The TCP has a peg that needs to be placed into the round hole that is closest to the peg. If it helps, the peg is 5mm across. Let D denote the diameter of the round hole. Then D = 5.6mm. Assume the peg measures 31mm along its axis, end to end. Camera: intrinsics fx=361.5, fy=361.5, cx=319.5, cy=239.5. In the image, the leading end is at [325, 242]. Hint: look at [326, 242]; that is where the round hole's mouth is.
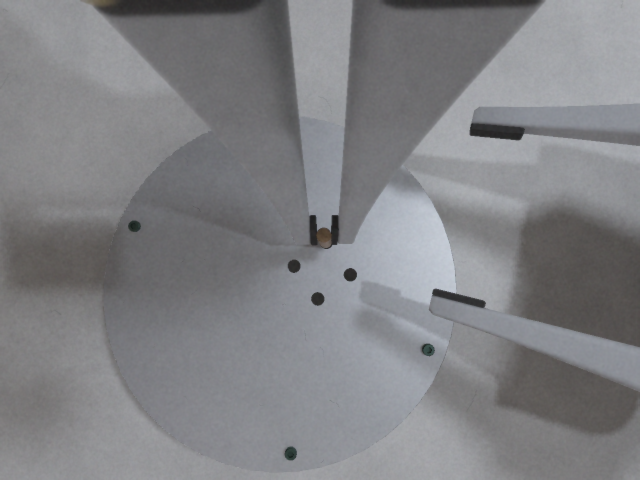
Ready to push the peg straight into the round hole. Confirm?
Yes. It's lined up and straight, so slide it straight in.
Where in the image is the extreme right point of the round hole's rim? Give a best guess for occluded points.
[333, 242]
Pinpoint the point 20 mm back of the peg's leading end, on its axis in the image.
[324, 237]
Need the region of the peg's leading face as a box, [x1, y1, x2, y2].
[319, 236, 331, 248]
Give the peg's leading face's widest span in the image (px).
12
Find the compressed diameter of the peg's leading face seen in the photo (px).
12
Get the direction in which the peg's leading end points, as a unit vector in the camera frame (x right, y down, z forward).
[0.04, 0.08, 1.00]
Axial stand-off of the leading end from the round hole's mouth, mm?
Unclear from nearly end-on: probably 0 to 9 mm. A side view would help.
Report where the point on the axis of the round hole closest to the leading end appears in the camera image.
[326, 242]
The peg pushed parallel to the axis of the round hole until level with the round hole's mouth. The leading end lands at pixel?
[325, 242]
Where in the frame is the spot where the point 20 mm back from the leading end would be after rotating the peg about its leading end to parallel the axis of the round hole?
[325, 237]
